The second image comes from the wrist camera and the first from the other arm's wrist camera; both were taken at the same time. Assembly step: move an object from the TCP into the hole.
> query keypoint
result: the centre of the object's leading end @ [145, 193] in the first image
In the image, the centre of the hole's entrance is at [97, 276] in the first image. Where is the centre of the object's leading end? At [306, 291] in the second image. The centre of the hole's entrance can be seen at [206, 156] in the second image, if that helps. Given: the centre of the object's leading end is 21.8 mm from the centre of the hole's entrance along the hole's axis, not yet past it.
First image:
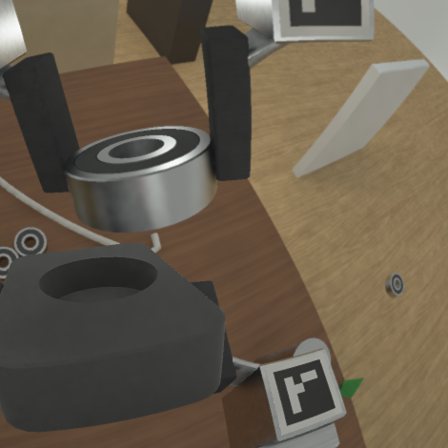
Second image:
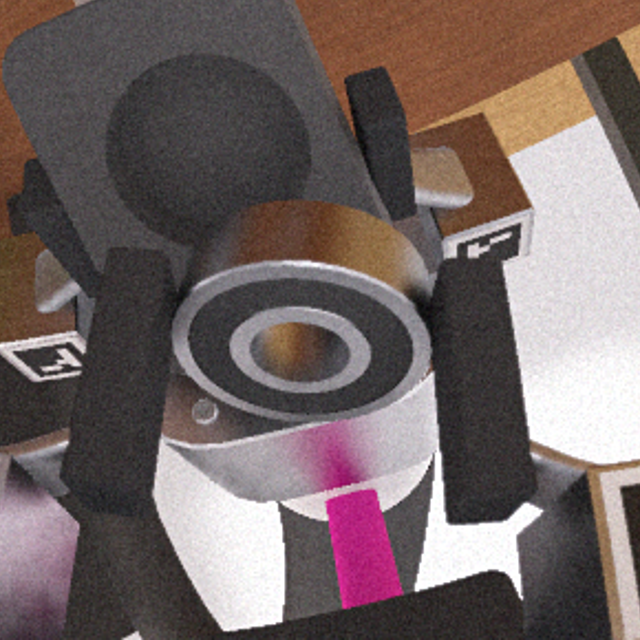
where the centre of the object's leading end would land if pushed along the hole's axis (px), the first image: [151, 292]

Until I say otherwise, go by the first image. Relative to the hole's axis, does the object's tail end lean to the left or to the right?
left

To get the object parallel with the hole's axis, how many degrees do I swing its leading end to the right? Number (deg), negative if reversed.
-7
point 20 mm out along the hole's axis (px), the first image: [90, 198]
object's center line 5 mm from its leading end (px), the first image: [140, 170]

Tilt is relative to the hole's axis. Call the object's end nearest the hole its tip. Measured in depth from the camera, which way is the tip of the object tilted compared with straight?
Away from the camera

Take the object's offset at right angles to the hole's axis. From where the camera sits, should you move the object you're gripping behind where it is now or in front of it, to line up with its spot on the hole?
Behind
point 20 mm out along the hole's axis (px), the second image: [183, 210]
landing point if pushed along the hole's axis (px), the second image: [307, 218]
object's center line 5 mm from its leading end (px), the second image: [303, 322]

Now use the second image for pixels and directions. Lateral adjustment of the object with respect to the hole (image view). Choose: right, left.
Left

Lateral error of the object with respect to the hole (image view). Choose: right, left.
Right
